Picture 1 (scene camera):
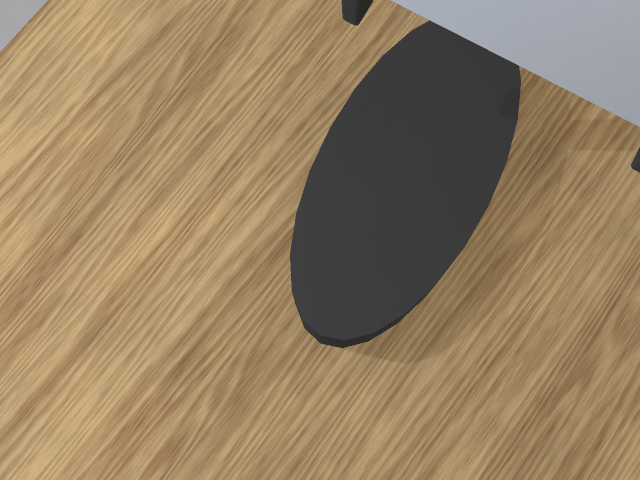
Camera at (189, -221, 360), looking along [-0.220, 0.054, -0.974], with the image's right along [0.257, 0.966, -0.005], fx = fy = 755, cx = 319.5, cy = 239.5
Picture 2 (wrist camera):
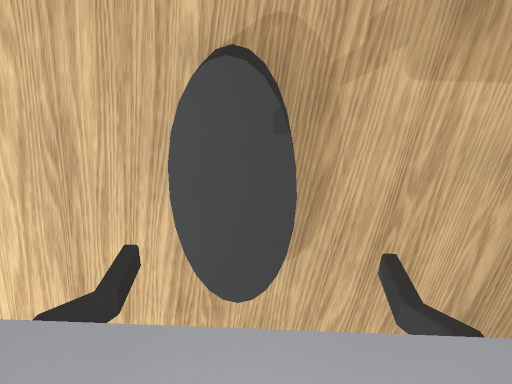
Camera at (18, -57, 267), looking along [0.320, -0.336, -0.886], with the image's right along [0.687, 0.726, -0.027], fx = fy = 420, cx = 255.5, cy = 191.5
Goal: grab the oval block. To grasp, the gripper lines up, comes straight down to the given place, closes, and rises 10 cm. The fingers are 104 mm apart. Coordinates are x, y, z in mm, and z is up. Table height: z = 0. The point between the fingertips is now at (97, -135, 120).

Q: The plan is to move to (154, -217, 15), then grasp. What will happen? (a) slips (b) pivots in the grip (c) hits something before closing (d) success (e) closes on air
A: a
